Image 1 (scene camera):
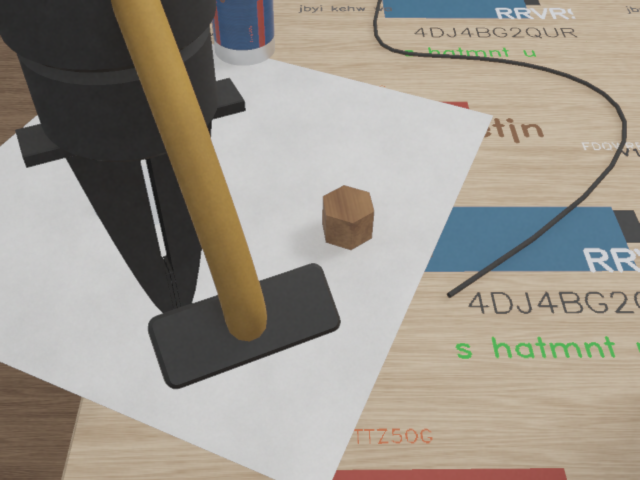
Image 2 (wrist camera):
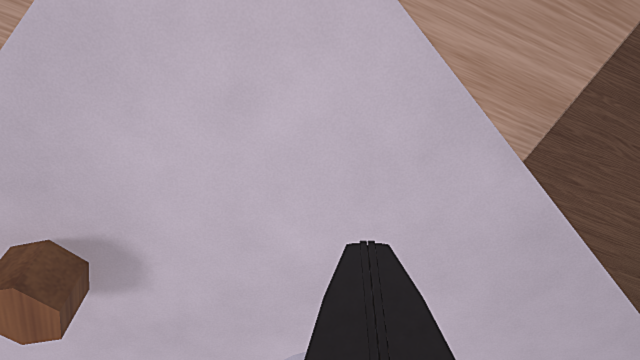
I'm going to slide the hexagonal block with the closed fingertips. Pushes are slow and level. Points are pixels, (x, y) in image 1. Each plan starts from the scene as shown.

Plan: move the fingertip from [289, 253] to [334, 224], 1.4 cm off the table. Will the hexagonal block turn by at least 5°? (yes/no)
no

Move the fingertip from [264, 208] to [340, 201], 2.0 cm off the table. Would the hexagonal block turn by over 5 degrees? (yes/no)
yes

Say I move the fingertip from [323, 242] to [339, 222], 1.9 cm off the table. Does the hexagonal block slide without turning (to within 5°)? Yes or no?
Yes
